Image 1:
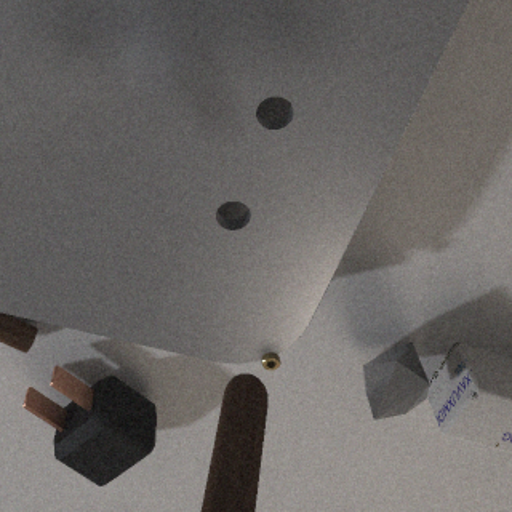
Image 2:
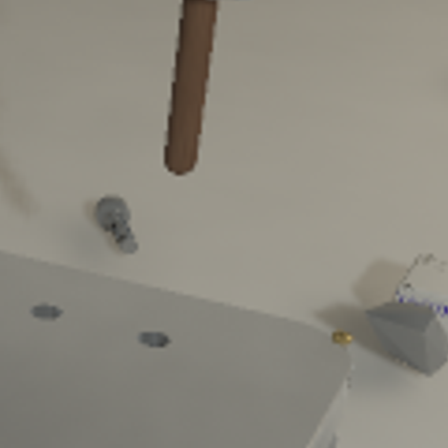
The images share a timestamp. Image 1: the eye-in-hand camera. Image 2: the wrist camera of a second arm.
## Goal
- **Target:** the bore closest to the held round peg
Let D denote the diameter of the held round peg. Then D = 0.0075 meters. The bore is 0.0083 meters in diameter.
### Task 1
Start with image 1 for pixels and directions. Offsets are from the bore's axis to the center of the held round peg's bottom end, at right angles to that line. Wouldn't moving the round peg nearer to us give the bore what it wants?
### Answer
Yes

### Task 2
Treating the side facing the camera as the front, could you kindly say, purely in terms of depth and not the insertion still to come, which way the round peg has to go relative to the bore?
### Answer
Toward the front

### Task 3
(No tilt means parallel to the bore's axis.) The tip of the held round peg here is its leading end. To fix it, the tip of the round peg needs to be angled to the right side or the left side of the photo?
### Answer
It needs to be angled to the left side.

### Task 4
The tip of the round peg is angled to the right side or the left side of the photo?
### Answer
It is angled to the right side.
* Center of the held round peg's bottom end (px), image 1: (248, 379)
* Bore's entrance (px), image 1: (233, 215)
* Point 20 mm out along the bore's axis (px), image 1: (239, 278)
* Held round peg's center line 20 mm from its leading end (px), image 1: (230, 498)
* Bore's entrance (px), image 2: (153, 339)
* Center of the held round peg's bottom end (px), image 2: (178, 172)
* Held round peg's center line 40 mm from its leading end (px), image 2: (199, 10)
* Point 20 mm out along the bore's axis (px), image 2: (162, 263)
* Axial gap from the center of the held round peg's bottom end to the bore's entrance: 43 mm
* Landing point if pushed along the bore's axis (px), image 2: (158, 339)
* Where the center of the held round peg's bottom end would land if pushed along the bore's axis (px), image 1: (232, 219)

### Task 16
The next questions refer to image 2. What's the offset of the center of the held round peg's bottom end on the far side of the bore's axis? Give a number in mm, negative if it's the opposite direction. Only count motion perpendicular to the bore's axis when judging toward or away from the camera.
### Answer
0
